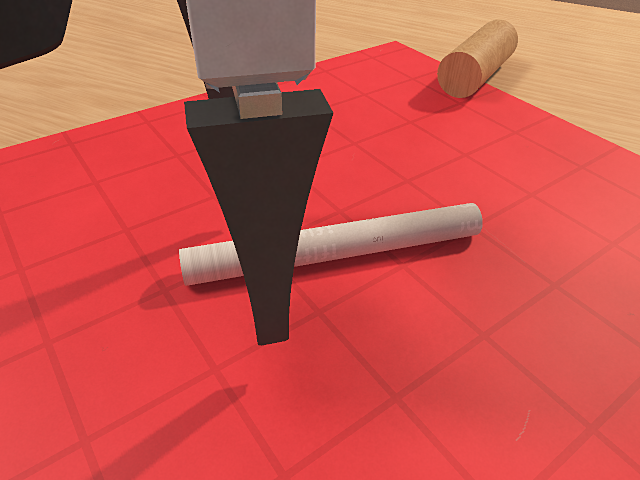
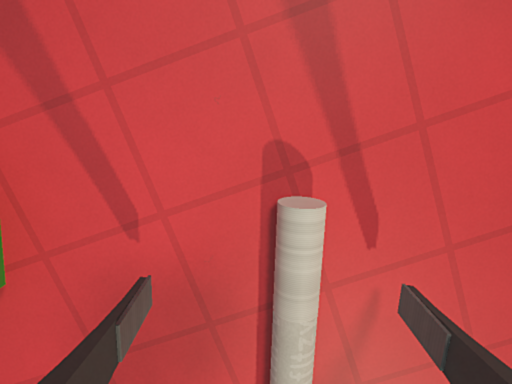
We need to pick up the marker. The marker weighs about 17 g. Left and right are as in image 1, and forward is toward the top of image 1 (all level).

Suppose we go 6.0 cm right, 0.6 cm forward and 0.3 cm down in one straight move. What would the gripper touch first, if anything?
Nothing
